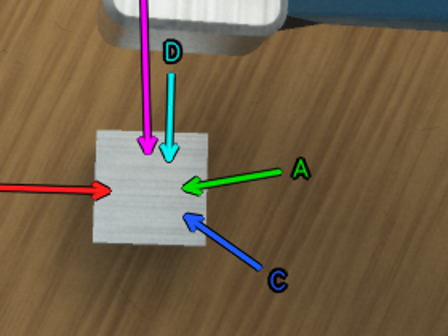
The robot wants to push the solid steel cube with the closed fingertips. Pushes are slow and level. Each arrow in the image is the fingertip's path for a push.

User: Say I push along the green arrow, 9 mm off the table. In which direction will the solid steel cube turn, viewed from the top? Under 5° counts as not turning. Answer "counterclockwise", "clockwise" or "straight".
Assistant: straight
